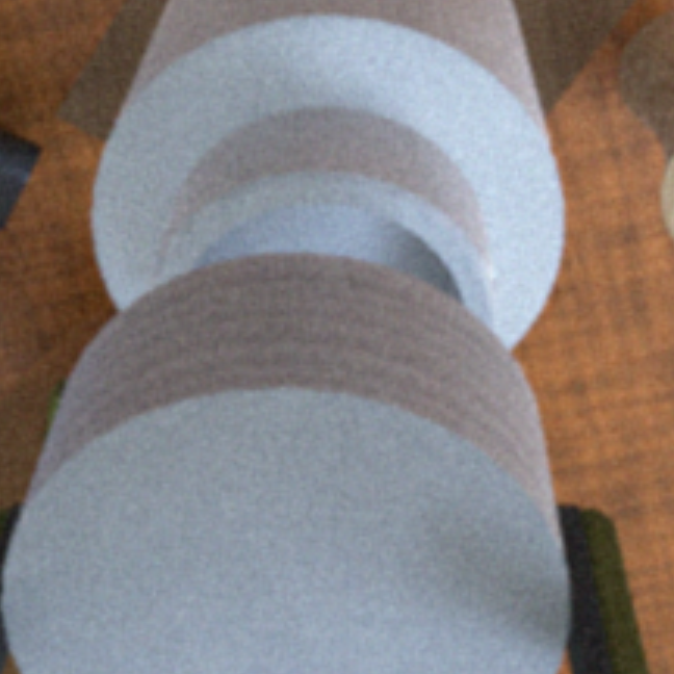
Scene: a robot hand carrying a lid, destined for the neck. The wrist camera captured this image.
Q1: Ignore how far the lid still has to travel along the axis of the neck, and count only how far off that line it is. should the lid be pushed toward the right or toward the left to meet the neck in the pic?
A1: toward the right
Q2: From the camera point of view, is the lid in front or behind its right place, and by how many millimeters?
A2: In front, 6.7 mm
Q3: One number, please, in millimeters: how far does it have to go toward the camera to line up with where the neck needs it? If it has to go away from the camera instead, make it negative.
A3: -6.7 mm
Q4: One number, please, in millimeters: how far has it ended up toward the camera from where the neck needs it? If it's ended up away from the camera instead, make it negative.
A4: +6.7 mm
